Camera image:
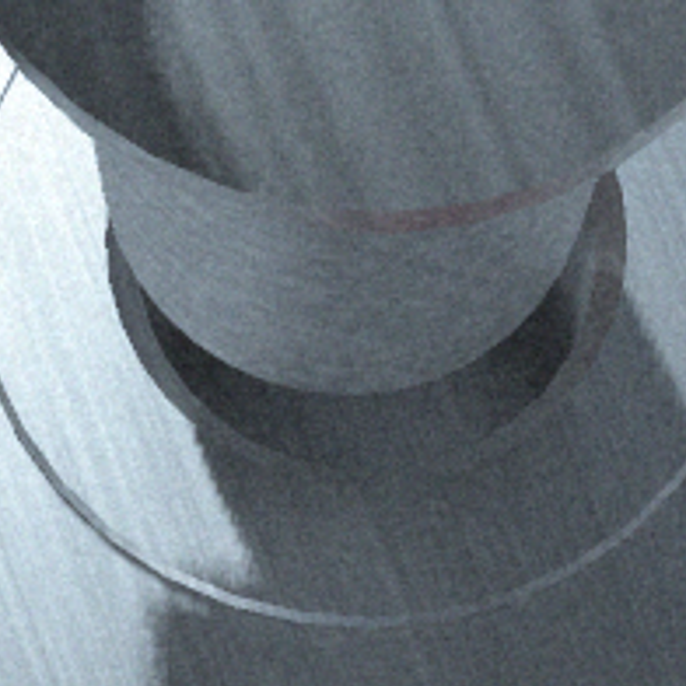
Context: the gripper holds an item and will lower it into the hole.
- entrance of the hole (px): (366, 236)
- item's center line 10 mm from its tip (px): (352, 56)
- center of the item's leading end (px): (346, 149)

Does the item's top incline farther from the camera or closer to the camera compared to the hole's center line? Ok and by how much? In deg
7° closer

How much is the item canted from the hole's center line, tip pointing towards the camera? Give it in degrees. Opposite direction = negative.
-7
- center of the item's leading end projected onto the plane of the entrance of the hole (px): (345, 244)

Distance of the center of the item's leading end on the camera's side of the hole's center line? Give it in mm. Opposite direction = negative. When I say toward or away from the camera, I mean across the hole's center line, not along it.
0.4

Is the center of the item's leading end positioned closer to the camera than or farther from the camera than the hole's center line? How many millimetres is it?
0.4 mm closer

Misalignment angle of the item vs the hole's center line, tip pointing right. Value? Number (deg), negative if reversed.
-1
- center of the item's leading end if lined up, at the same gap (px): (368, 141)
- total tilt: 7°
